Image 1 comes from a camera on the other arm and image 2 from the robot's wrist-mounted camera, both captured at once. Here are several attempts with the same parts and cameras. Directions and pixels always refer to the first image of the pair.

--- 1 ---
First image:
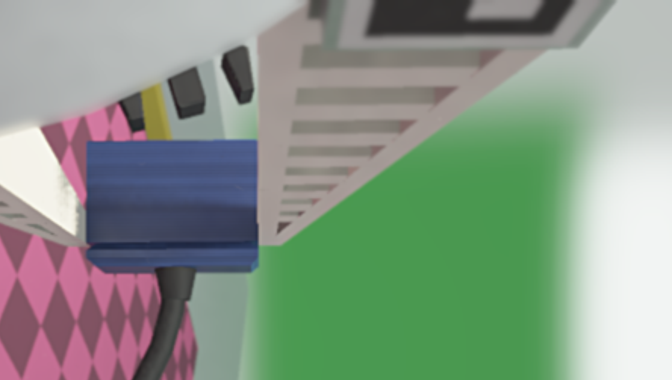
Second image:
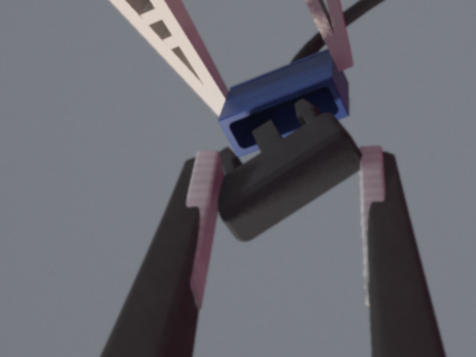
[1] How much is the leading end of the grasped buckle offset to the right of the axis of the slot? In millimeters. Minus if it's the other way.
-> 3
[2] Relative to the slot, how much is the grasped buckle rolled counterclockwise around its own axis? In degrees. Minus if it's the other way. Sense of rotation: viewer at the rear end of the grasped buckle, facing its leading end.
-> 6
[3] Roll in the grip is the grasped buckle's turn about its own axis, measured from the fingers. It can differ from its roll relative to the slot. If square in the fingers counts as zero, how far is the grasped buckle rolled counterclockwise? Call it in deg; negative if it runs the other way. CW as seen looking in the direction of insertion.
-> 28
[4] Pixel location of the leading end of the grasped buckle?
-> x=192, y=111
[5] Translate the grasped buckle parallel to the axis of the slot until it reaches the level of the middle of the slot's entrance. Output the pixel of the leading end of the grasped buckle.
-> x=192, y=149
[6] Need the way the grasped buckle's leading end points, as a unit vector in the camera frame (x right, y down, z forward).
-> [0.29, 0.96, -0.02]

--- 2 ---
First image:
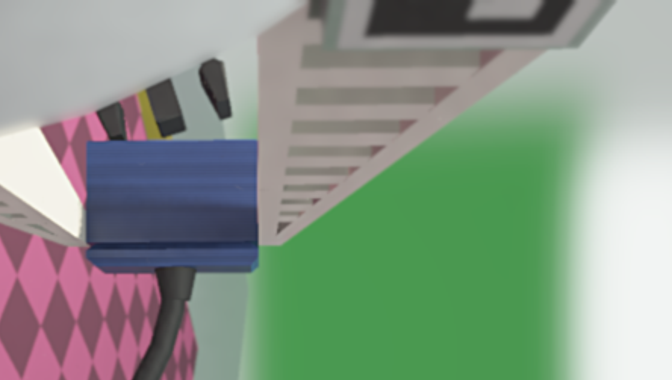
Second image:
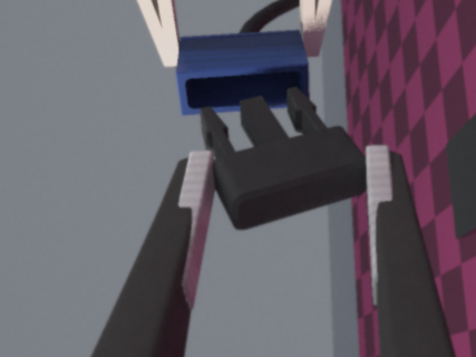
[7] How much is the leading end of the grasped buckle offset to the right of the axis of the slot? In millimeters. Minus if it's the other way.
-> -1
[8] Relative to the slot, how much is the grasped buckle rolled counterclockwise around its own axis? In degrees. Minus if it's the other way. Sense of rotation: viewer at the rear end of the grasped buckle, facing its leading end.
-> -1
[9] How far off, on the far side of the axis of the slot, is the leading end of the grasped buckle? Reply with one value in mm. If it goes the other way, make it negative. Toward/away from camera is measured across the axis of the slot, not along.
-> 3
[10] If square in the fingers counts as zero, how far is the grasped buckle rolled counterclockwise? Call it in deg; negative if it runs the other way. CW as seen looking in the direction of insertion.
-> -6
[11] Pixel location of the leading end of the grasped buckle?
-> x=172, y=127
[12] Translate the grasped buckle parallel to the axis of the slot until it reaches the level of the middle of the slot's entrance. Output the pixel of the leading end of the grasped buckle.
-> x=172, y=153
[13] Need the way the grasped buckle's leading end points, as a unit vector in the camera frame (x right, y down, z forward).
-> [0.31, 0.93, -0.19]

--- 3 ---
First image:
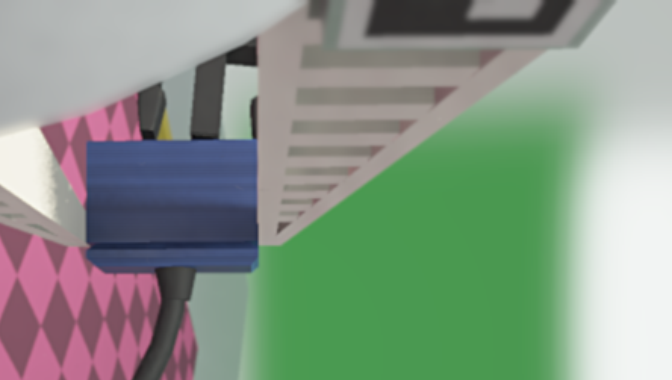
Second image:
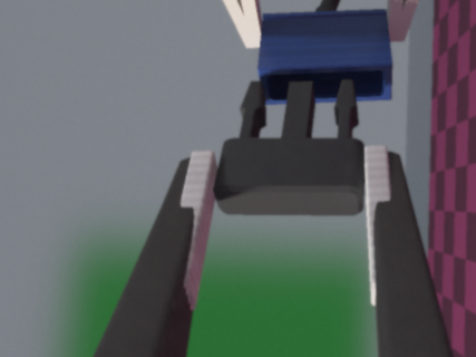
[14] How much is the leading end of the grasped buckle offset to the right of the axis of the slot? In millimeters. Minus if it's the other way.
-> 6
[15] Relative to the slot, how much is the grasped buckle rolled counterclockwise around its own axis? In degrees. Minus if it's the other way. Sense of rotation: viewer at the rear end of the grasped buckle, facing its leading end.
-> 3
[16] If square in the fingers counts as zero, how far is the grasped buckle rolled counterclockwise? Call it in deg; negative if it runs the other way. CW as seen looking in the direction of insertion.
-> 3
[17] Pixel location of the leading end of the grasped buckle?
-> x=204, y=142
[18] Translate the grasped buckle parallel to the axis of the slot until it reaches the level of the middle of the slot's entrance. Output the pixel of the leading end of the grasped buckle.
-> x=204, y=149
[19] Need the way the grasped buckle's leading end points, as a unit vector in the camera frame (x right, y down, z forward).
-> [-0.08, 0.99, -0.10]

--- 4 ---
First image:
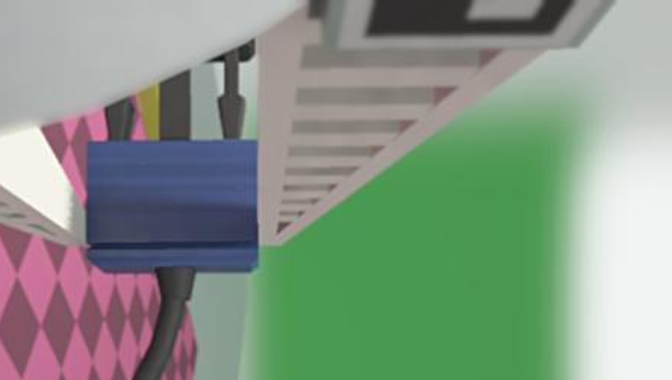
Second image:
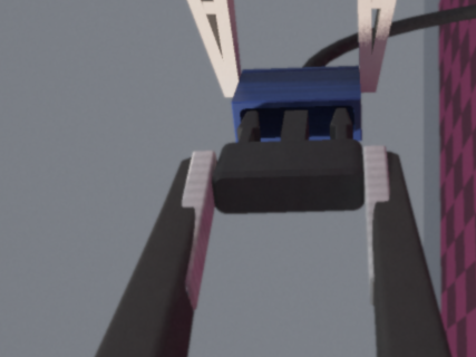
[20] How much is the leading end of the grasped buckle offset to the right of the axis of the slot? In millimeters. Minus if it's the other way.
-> 0
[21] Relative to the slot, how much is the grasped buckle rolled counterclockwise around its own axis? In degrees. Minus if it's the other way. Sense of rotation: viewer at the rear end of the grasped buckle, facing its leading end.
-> 0
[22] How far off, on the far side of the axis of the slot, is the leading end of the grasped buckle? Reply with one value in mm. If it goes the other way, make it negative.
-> 0
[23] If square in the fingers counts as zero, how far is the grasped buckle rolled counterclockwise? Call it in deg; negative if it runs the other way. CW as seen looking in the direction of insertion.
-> 0
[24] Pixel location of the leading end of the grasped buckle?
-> x=175, y=146
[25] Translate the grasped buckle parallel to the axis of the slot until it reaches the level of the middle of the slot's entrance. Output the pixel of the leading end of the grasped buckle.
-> x=175, y=149
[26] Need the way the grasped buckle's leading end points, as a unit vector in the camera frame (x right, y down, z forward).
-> [0.01, 1.00, -0.04]

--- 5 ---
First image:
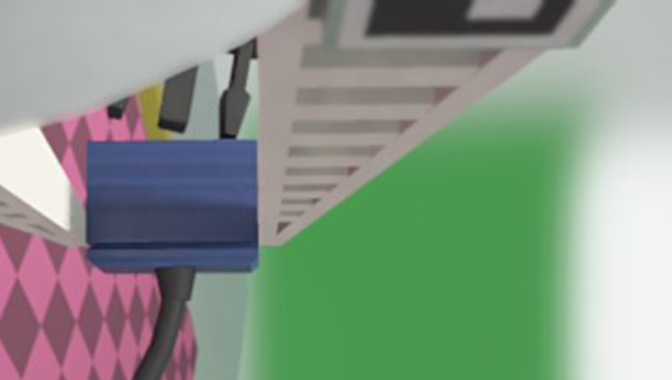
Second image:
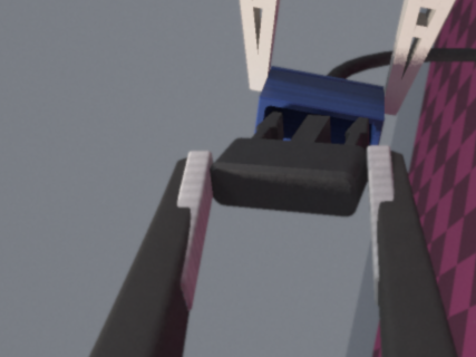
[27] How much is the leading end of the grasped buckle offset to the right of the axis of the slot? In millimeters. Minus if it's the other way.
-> -1
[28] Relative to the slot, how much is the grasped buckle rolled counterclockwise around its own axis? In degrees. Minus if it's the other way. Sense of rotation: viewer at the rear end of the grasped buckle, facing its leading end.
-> 12
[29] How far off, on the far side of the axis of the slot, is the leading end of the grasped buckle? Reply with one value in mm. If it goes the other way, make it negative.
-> -2
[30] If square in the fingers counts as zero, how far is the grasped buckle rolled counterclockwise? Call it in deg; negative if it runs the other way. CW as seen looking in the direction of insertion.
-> 0
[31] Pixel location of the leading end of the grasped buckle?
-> x=172, y=126
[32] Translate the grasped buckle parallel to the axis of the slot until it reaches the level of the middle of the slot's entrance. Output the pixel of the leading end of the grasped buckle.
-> x=172, y=145
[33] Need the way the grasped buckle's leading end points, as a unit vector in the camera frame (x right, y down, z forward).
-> [-0.17, 0.99, -0.03]

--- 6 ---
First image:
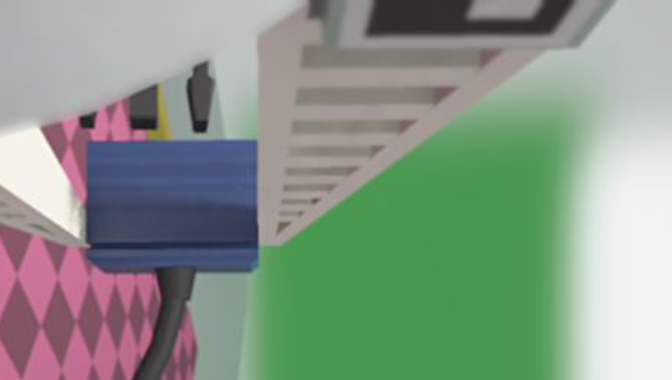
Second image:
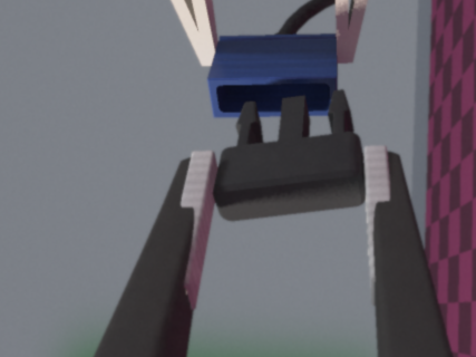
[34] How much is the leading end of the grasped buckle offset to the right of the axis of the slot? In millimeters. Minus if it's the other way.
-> -6
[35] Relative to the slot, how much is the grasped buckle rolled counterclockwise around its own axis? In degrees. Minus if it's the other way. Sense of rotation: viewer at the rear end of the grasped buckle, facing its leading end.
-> 8
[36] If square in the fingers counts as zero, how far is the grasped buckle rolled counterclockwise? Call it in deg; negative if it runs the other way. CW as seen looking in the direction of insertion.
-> 7
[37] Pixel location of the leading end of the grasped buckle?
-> x=144, y=124
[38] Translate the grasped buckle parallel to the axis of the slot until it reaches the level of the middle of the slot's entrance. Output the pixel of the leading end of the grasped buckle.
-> x=144, y=149
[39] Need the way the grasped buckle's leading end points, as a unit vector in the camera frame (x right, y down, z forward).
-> [0.01, 1.00, -0.04]
